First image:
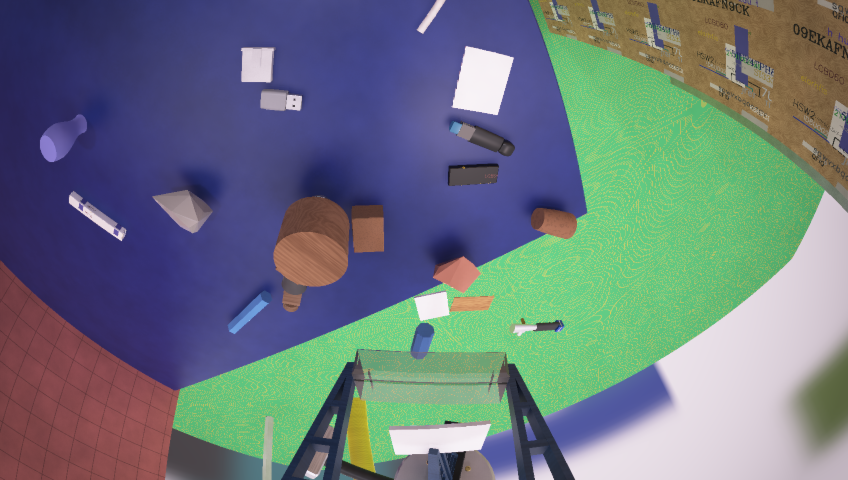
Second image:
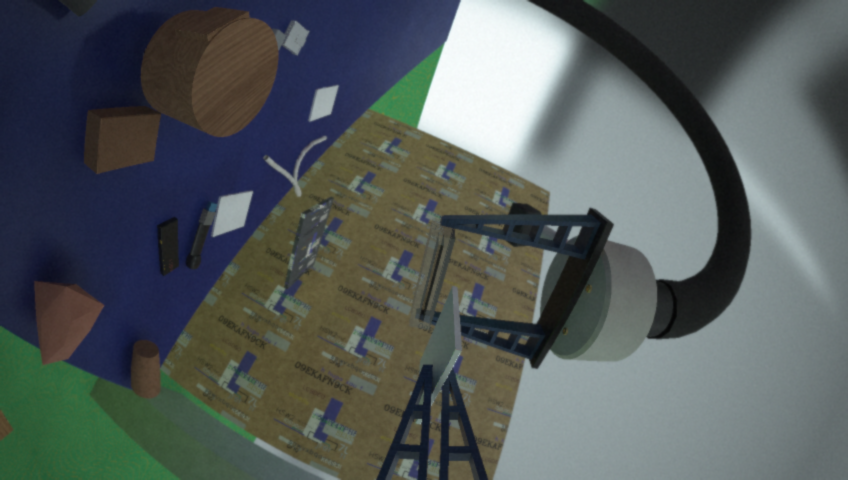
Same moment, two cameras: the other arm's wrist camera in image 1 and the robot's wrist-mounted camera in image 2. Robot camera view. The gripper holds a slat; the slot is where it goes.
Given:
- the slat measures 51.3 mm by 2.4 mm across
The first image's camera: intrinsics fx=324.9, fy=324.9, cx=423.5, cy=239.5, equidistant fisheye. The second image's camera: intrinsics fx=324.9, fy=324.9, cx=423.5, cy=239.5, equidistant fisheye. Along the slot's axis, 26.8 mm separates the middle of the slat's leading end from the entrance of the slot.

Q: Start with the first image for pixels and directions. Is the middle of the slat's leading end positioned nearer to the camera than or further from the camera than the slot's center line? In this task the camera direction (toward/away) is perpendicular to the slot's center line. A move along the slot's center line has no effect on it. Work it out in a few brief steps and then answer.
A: The first image: leading end at (440, 426), slot at (430, 392)
The second image: leading end at (437, 327), slot at (430, 286)
Let g be the gap along the axis, d the offset away from the first image's camera, and s the offset to the right in the first image
s ≈ 5.2 mm
In the first image it looks 18.1 mm out along the axis: 0.49 g - 0.87 d + 0.03 s = 18.1
In the second image it looks 4.9 mm across the axis (right is positive): -0.99 d - 0.14 s = 4.9
Solving: g = 26.5 mm, d = -5.7 mm
=> nearer
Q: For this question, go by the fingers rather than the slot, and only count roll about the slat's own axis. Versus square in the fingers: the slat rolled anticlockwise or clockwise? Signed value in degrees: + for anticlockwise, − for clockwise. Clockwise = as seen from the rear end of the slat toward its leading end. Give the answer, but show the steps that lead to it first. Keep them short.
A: Across its leading end, its midline runs from (388, 428) to (490, 422)
Square in the fingers, that would run from (391, 415) to (490, 435)
So it's rolled about 17° clockwise
=> -17
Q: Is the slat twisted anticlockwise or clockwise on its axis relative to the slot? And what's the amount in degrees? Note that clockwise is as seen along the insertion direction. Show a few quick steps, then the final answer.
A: Across its leading end, its midline runs from (388, 428) to (490, 422)
Matched to the slot, that would run from (389, 424) to (490, 425)
So it's rolled about 5° clockwise
=> clockwise, 5 degrees
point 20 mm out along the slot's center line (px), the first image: (430, 410)
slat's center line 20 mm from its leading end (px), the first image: (439, 440)
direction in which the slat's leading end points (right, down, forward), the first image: [-0.01, -0.83, -0.55]
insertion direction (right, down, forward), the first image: [-0.01, -0.83, -0.56]
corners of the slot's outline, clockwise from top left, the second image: (438, 244), (443, 245), (423, 322), (418, 321)
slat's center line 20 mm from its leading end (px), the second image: (436, 357)
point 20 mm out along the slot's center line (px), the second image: (428, 308)
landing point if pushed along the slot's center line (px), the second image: (438, 296)
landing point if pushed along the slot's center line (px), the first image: (442, 403)
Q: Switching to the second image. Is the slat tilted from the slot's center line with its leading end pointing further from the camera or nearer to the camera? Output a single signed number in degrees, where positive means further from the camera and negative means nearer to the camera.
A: 0
